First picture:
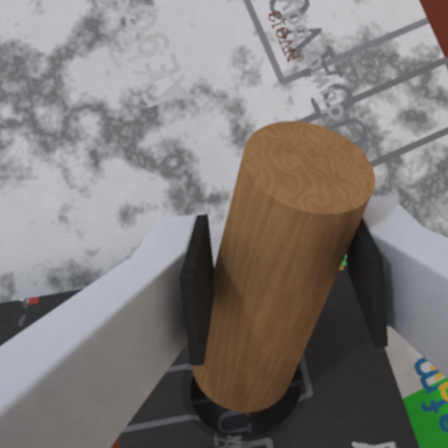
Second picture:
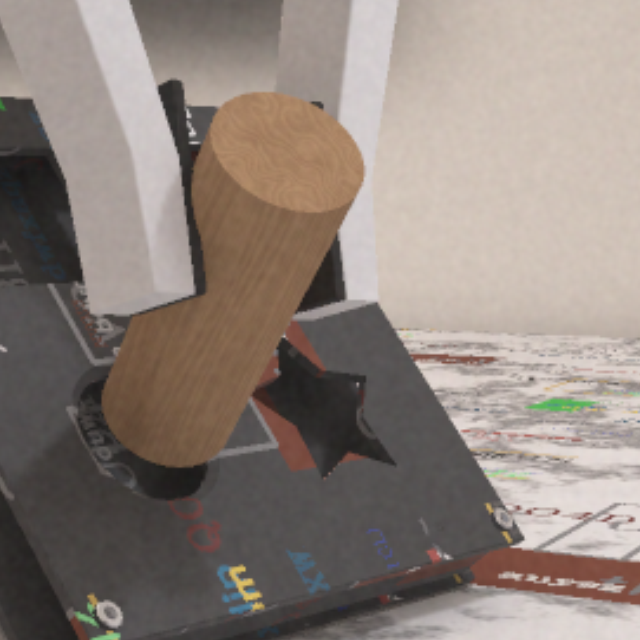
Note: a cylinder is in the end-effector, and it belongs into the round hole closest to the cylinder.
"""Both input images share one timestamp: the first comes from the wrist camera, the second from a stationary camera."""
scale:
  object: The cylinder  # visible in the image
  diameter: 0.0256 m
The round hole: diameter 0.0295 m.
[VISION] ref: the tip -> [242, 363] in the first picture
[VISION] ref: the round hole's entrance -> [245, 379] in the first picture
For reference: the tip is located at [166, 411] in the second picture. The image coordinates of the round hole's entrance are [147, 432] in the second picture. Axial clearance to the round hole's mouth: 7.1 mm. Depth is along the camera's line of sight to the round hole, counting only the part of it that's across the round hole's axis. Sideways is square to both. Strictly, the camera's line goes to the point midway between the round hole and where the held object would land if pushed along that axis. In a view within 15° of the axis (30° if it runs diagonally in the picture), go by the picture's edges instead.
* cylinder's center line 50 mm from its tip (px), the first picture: [287, 231]
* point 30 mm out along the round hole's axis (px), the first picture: [232, 305]
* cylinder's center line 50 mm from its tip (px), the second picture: [250, 232]
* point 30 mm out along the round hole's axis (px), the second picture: [233, 337]
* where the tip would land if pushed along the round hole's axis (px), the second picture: [147, 432]
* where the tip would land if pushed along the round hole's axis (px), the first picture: [245, 379]
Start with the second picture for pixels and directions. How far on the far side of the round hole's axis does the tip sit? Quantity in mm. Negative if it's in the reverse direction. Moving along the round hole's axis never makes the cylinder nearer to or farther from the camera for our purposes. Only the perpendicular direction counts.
0
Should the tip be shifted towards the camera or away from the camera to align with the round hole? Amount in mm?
0 mm
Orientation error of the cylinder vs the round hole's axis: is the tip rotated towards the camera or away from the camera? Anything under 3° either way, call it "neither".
away
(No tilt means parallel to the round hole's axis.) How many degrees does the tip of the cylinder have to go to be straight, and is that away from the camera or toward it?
12°, toward the camera
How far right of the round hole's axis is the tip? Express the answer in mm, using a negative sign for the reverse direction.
0
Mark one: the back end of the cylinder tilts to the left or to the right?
left
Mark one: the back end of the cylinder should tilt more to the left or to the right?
right
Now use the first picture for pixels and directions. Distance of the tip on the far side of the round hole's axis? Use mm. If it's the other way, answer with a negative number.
0
